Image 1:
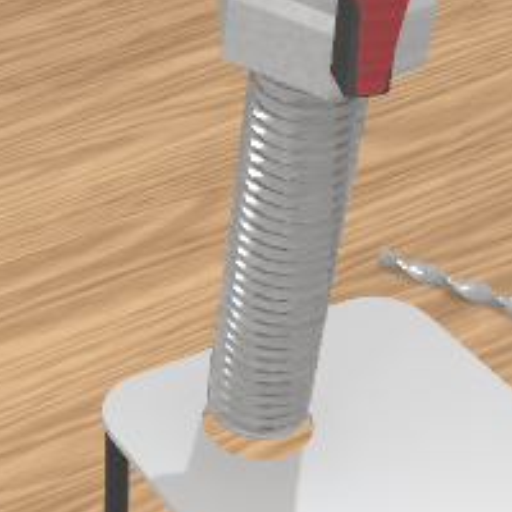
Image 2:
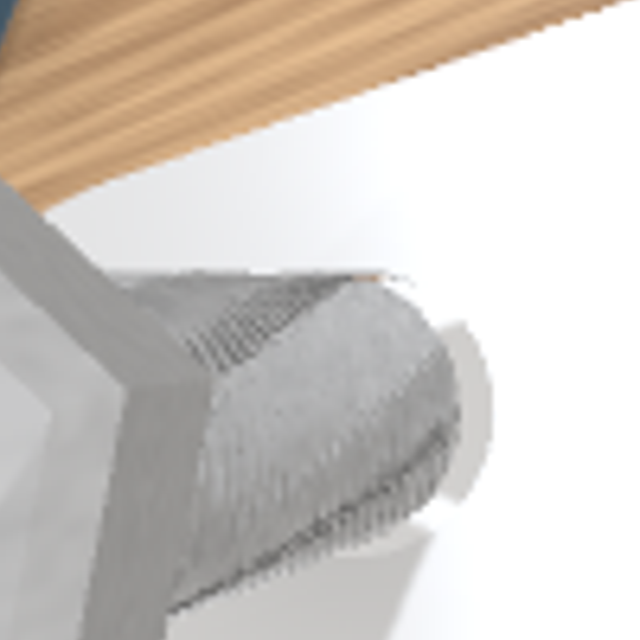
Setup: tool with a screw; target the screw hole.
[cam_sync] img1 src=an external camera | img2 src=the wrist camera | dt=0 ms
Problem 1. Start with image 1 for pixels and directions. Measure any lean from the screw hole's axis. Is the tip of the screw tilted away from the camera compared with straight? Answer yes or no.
yes

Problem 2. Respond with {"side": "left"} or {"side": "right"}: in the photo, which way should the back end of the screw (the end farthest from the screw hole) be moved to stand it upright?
{"side": "left"}

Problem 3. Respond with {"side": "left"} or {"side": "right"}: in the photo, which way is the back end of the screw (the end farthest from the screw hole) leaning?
{"side": "right"}
